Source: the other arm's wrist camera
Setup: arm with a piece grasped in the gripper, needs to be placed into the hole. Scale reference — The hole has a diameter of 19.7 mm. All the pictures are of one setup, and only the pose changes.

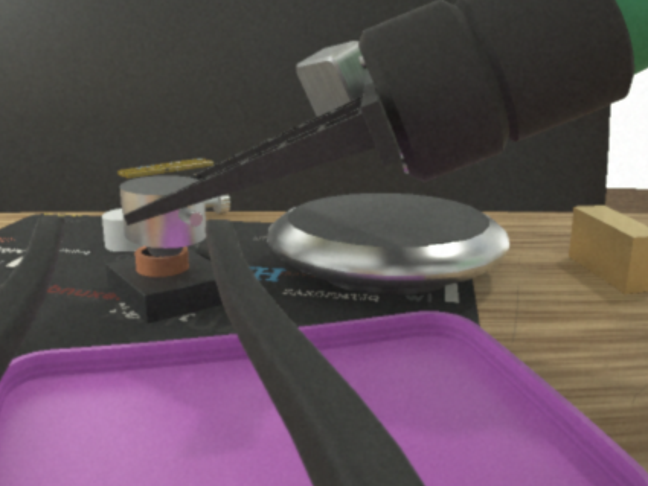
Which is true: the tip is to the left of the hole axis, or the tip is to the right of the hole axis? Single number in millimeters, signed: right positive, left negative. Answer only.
2.1

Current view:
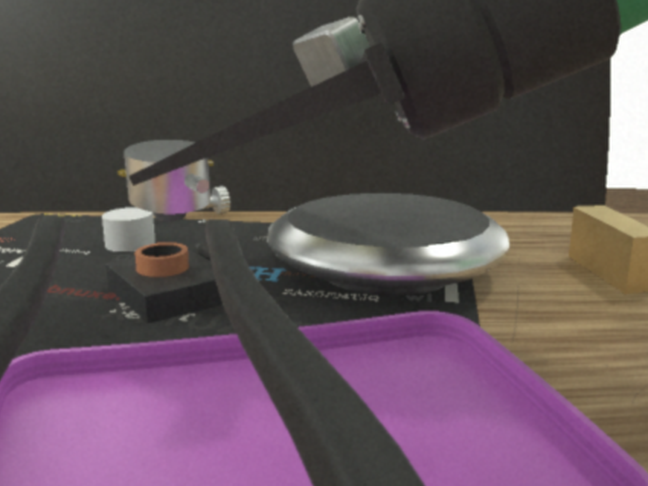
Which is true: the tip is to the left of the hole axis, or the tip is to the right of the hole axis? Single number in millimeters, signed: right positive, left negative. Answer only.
5.5

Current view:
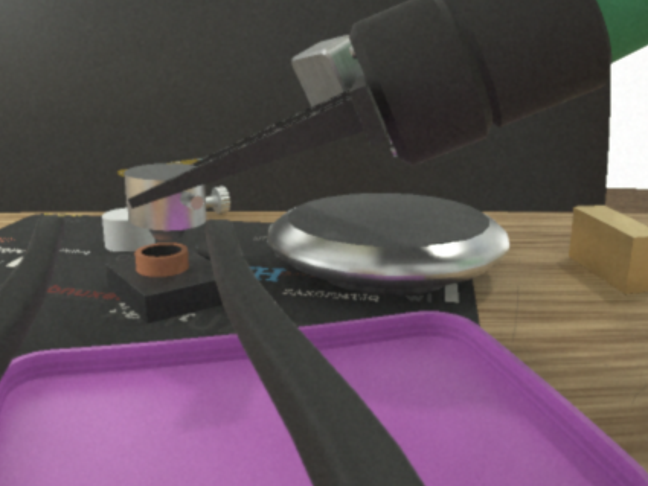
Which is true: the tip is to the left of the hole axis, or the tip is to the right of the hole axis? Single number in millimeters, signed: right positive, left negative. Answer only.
3.6

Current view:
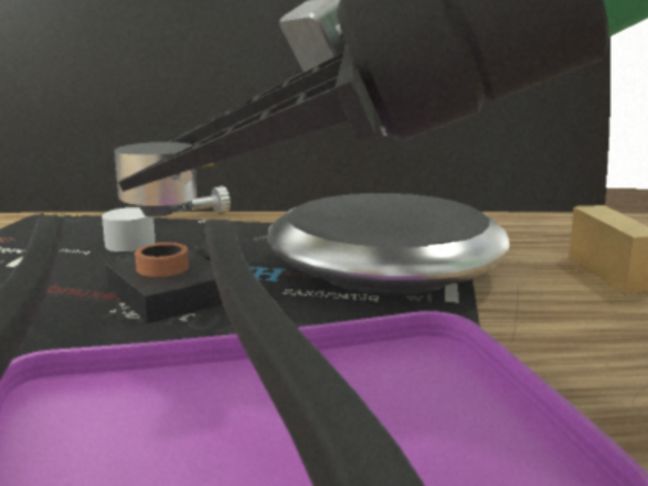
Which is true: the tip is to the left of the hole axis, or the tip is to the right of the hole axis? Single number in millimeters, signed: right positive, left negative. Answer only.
0.0

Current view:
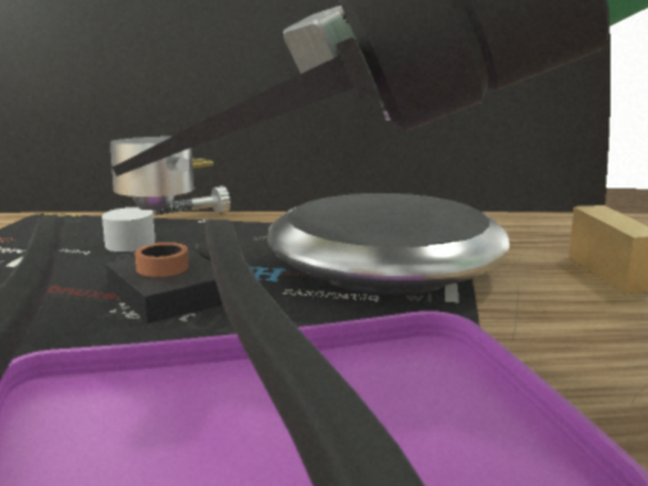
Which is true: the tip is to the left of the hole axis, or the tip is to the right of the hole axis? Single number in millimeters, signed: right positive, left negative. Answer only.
-1.7

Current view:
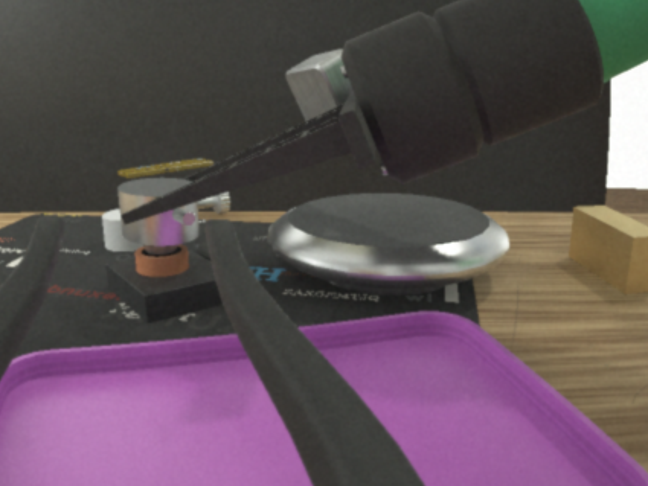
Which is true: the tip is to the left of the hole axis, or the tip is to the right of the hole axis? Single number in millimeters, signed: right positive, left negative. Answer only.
0.0

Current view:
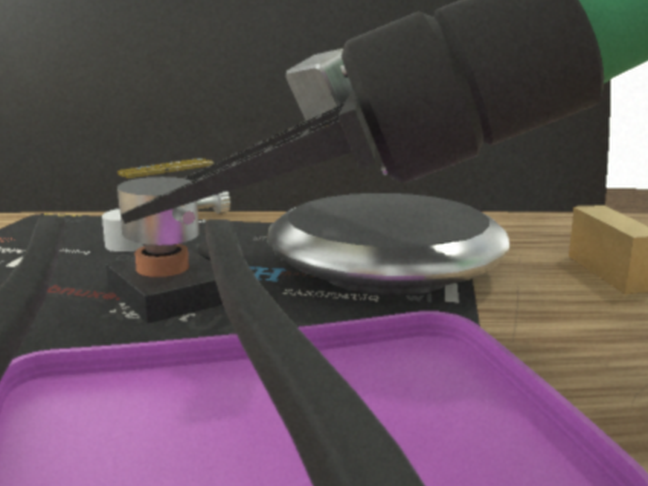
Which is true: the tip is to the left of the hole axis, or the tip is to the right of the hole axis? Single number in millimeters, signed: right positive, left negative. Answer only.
0.0

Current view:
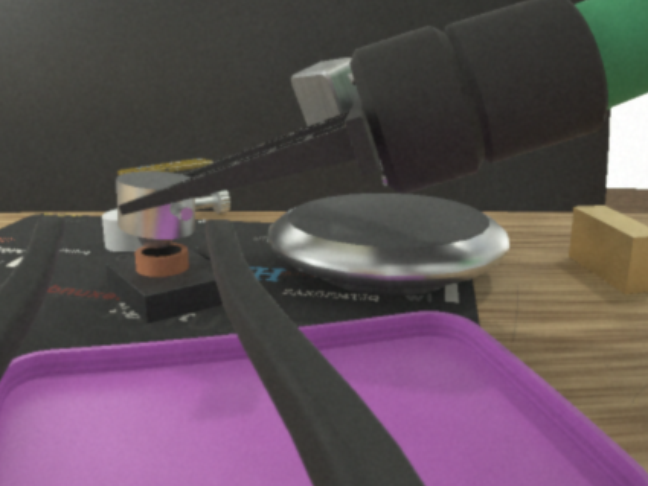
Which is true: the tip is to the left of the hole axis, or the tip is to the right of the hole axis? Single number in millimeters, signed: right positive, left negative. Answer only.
-2.4
